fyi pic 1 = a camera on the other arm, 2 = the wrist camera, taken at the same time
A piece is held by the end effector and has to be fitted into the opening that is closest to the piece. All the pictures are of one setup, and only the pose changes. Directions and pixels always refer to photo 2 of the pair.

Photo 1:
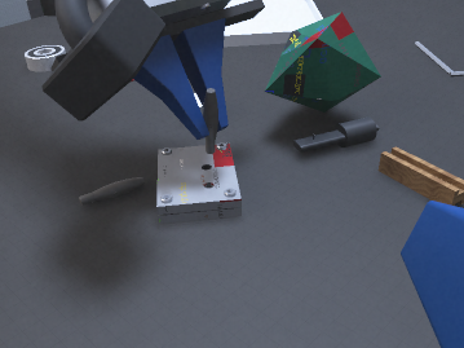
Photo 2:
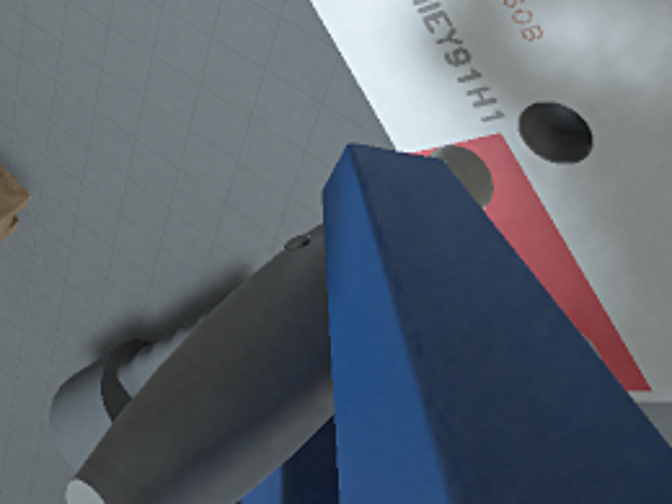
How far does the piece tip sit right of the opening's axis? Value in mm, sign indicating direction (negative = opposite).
-5
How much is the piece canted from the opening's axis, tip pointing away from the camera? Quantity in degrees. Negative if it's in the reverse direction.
+4
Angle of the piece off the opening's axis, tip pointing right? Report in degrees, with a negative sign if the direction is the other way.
+9
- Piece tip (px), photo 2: (463, 174)
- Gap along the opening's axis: 12 mm

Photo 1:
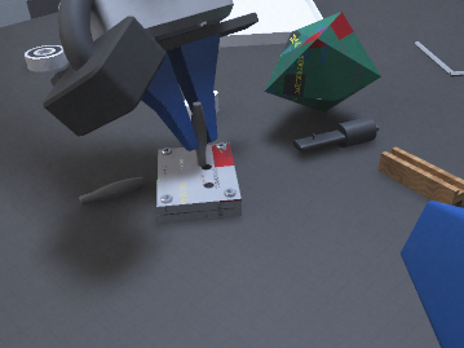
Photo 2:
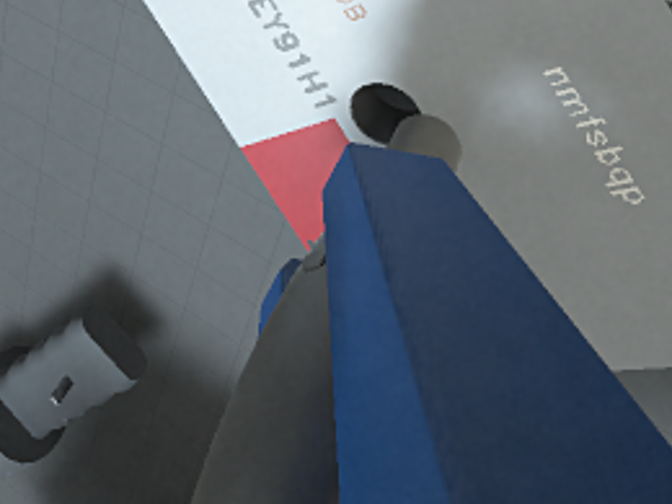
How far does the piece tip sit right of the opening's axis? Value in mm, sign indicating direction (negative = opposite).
+4
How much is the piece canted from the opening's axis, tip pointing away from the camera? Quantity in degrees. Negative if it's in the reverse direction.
+2
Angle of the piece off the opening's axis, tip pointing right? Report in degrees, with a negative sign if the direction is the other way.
+2
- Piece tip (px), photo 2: (430, 139)
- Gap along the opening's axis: 0 mm
